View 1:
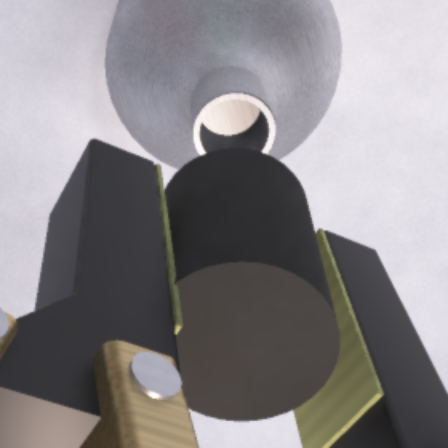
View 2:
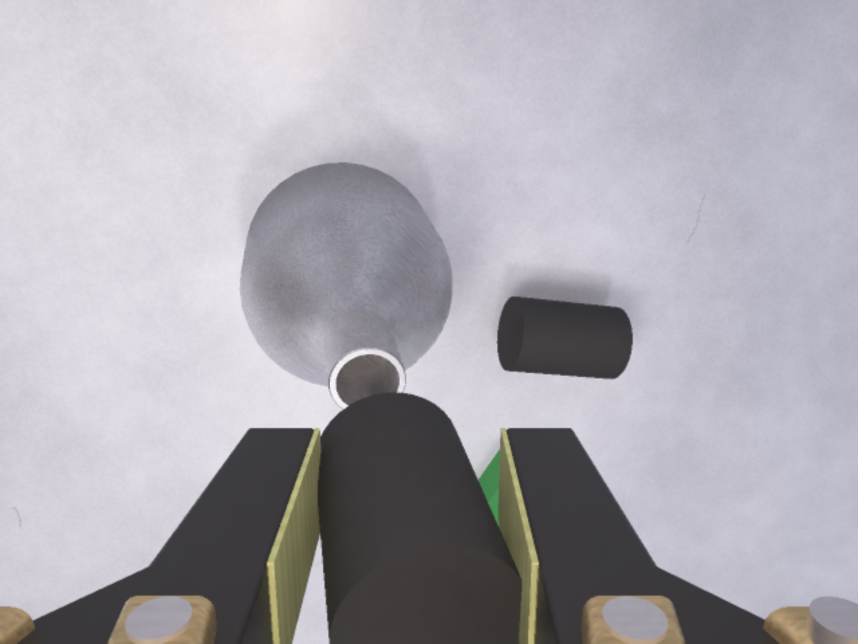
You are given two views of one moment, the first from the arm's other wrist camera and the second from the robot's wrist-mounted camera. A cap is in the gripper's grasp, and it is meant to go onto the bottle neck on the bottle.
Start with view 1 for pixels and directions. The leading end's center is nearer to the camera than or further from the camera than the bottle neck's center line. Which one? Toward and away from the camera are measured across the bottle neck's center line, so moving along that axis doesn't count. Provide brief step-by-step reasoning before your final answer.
View 1: leading end at (232, 216), bottle neck at (234, 132)
View 2: leading end at (388, 455), bottle neck at (367, 382)
Let g be the gap along the axis, d the offset away from view 1's camera, and s the offset to the right in view 1
s ≈ -2.2 mm
In view 1 it looks 10.8 mm out along the axis: 0.33 g + 0.94 d + 0.02 s = 10.8
In view 2 it looks 10.3 mm out along the axis: 0.5 g - 0.75 d + 0.43 s = 10.3
Solving: g = 26.1 mm, d = 2.4 mm
Final answer: further

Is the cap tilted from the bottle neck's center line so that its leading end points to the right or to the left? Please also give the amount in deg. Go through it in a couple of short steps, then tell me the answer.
Leading end at (232, 216)
30 mm back along its center line: (240, 343)
If it were straight, that would be at (249, 338)
The difference has a component of 10.2 px to the left
At about 9.88 px/mm, that's 10.2 / 9.88 = 1.0 mm
Its tail end leans asin(1.0 / 30) = 2° that way, so its leading end points to the right
Final answer: right, 2 deg

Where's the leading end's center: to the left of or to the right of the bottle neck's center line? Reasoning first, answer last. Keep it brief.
Leading end at (232, 216), bottle neck at (234, 132)
Gap along the axis ≈ 26.0 mm
Pushed straight on, it lands at (222, 149)
Its miss has a component of 13.8 px to the left
Scale that way ≈ 6.37 px/mm
Offset = 13.8 / 6.37 = 2.2 mm
Final answer: left

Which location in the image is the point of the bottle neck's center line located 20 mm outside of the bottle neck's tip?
(242, 180)

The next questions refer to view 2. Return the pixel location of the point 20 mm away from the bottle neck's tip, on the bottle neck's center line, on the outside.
(381, 450)

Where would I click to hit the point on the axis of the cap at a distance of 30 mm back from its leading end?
(431, 626)

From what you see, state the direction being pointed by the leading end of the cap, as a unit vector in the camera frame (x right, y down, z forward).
[-0.19, -0.37, 0.91]

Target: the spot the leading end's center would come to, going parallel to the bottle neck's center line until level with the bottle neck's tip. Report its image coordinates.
(368, 366)

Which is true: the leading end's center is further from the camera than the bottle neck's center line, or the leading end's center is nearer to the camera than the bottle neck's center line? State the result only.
nearer

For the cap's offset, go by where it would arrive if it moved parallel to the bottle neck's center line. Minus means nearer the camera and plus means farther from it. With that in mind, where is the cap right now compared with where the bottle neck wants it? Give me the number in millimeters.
-3.1 mm
